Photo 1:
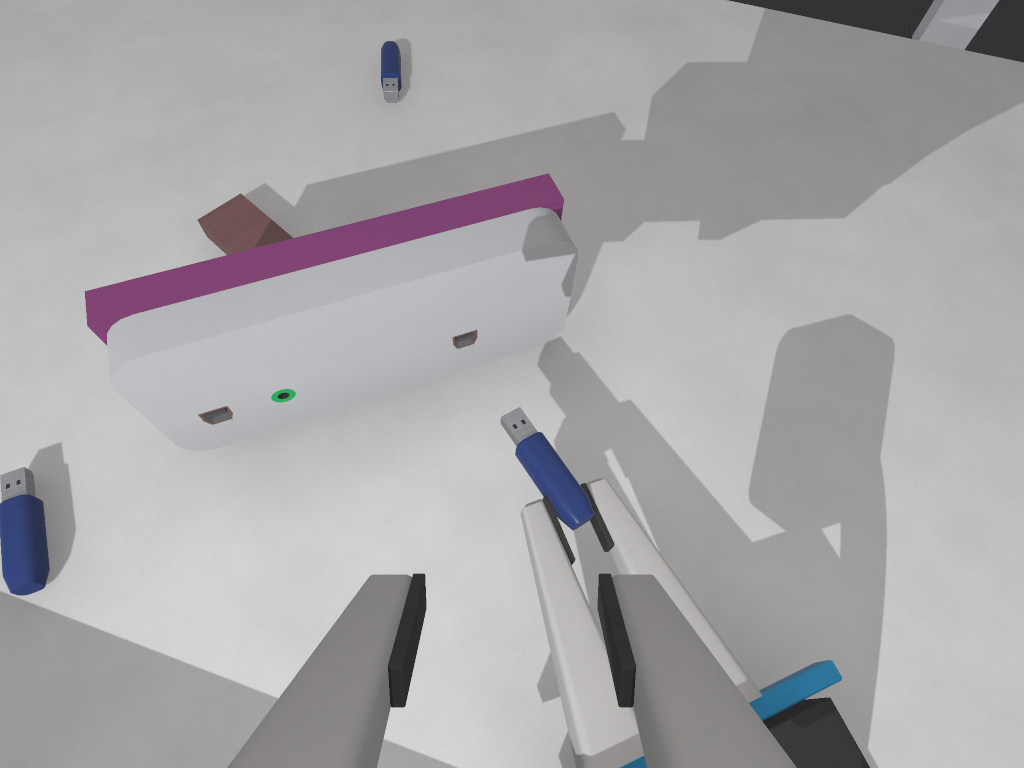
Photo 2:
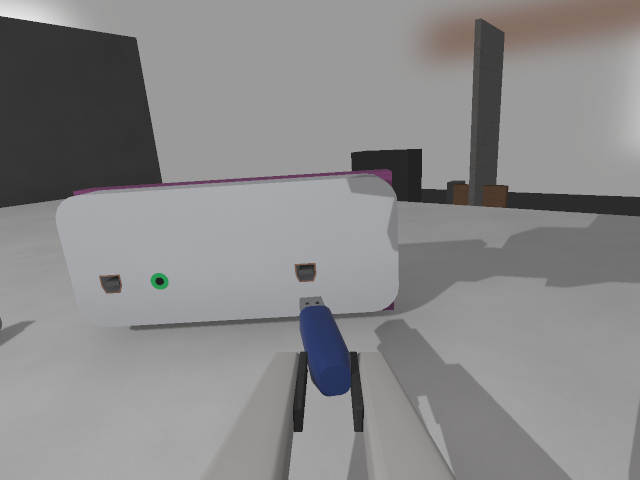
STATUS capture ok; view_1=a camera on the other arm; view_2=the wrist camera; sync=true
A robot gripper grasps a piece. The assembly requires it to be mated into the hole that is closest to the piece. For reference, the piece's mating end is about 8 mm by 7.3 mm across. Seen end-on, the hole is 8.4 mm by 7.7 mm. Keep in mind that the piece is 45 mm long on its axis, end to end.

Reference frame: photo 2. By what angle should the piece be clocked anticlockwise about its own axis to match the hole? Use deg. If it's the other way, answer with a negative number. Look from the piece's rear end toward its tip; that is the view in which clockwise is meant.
4

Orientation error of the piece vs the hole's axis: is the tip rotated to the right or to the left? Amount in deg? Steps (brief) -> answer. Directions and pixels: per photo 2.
Tip at (310, 305)
30 mm back along its center line: (324, 349)
If it were straight, that would be at (305, 351)
The difference has a component of 19.2 px to the right
At about 3.43 px/mm, that's 19.2 / 3.43 = 5.6 mm
Its rear end leans asin(5.6 / 30) = 11° that way, so its tip points to the left
So: 11 deg left

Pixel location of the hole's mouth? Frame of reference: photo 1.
(465, 339)

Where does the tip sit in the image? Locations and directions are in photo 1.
(509, 416)

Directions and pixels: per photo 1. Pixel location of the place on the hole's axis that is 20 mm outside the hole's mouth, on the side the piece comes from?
(483, 382)

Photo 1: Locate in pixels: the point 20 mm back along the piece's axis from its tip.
(540, 461)

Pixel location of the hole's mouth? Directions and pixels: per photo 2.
(305, 272)

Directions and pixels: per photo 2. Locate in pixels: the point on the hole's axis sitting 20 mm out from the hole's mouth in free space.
(302, 289)

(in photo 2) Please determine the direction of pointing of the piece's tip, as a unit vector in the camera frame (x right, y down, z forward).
[-0.19, -0.25, 0.95]

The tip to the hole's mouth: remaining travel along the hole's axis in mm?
36.2 mm

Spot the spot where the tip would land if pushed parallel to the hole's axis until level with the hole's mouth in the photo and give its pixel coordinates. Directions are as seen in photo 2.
(314, 271)

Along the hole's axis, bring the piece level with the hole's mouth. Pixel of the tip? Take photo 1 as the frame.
(474, 336)
